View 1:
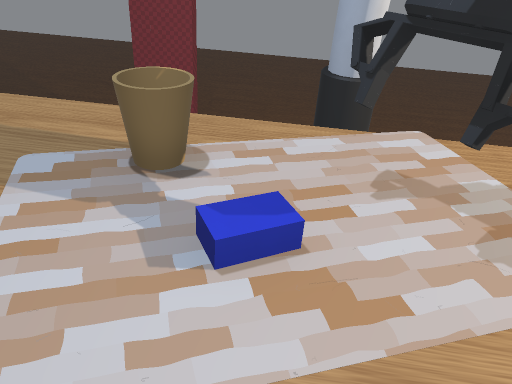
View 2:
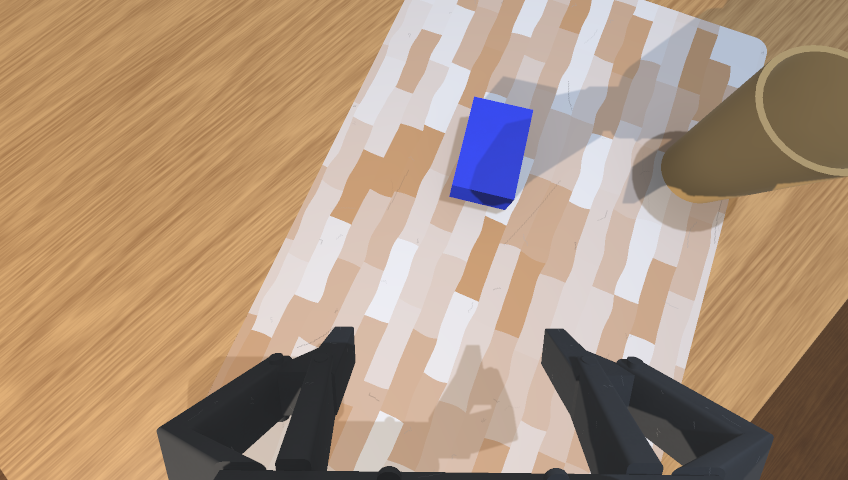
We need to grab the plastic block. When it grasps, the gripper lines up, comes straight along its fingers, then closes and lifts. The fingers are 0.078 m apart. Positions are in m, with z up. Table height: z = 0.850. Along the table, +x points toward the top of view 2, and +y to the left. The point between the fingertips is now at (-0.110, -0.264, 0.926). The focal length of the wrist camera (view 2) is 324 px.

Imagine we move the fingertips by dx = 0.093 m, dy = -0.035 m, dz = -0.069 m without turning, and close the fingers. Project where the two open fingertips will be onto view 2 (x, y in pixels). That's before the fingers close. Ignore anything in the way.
(433, 187) and (548, 188)

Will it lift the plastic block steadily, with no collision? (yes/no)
yes

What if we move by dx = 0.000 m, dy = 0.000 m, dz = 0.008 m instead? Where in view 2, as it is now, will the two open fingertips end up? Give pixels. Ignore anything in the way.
(350, 348) and (550, 349)

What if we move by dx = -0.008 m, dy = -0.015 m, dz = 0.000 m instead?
(390, 364) and (580, 366)

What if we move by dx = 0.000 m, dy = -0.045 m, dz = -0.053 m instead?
(452, 332) and (587, 333)

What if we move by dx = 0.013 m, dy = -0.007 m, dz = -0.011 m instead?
(376, 311) and (547, 313)
